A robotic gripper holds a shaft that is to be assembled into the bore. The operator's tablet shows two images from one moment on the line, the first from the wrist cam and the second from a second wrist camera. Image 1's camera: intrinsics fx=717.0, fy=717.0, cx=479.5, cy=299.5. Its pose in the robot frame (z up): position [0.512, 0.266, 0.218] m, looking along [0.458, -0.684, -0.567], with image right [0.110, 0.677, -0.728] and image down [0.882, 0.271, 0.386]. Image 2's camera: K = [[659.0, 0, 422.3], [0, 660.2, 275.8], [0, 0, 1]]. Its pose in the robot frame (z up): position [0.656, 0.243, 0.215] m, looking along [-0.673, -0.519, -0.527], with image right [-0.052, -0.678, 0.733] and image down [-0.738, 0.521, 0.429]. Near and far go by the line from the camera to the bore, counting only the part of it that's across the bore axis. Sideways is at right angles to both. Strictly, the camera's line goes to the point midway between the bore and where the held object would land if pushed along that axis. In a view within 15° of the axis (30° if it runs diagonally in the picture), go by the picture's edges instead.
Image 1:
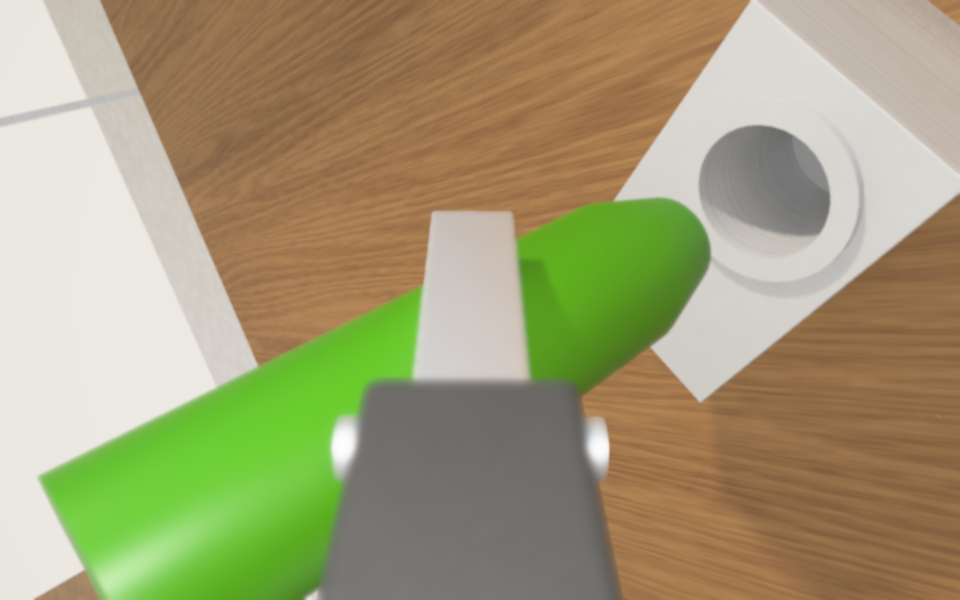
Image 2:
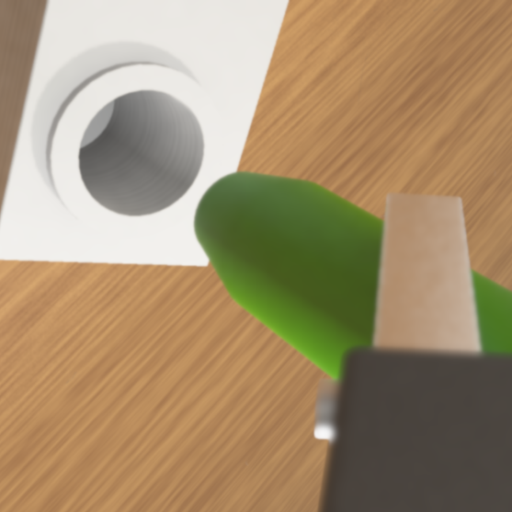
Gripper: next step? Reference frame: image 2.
It's lined up and straight, so slide it straight in.
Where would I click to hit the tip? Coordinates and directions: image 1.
(666, 244)
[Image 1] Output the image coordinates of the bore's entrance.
(759, 194)
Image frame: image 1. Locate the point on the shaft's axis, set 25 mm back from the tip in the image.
(587, 292)
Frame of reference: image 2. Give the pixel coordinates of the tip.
(235, 214)
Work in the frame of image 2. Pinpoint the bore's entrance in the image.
(145, 155)
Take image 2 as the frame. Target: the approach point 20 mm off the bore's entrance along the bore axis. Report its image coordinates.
(190, 184)
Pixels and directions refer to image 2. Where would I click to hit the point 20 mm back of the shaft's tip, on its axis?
(292, 252)
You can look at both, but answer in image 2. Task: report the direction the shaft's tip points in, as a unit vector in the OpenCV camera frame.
[-0.73, -0.43, 0.53]
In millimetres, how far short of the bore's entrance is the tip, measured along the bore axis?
36.5 mm
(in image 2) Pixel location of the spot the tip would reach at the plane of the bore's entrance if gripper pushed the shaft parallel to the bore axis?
(148, 158)
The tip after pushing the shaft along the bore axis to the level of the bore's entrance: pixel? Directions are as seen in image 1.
(758, 190)
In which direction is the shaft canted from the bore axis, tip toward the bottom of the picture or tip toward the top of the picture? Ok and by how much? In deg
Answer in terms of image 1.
0°
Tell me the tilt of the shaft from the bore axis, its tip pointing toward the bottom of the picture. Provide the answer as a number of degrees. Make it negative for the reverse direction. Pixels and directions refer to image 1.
0
